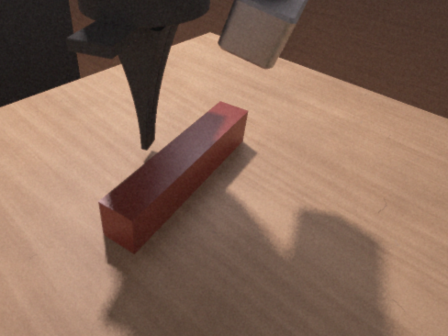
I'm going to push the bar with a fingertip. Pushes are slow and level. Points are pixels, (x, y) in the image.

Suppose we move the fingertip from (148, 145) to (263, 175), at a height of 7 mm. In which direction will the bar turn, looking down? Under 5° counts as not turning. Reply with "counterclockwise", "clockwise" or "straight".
clockwise
